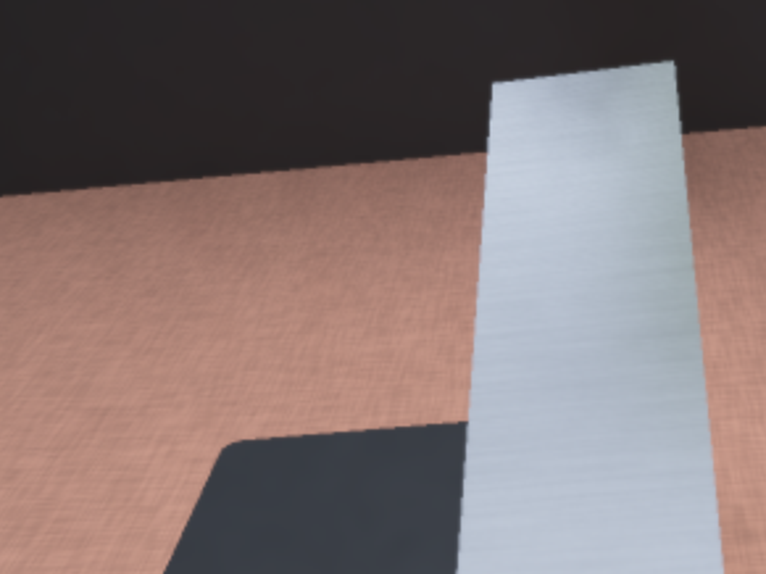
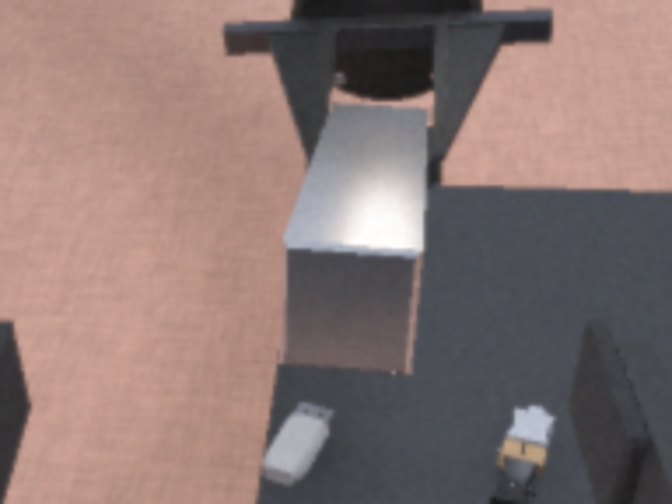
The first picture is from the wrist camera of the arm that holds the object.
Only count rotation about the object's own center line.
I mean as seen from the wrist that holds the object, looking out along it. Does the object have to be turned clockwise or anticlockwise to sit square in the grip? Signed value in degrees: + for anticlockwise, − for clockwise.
-5.6
